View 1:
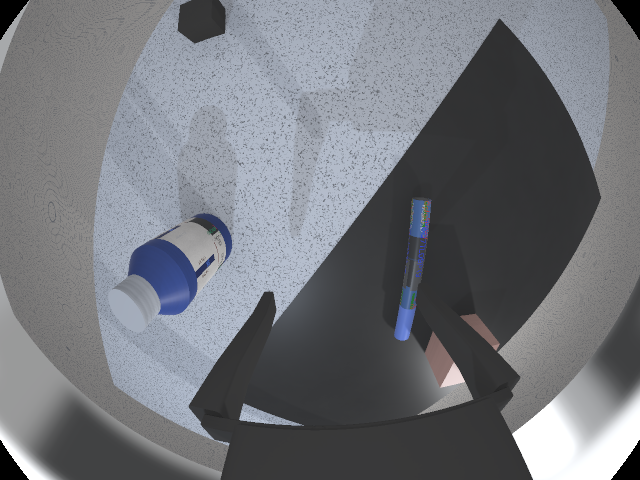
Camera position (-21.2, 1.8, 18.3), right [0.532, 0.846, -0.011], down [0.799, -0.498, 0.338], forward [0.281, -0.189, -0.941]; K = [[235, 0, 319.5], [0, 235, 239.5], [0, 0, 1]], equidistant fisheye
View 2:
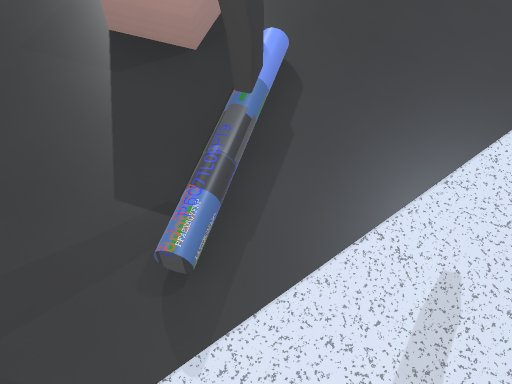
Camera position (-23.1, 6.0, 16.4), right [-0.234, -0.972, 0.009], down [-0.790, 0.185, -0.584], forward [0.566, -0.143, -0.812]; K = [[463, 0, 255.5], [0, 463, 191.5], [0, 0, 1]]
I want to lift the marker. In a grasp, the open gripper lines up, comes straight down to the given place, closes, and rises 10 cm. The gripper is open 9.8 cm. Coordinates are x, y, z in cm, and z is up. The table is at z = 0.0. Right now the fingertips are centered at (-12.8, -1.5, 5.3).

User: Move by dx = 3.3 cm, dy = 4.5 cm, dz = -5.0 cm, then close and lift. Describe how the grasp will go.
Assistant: It's held firmly, and lifts cleanly.
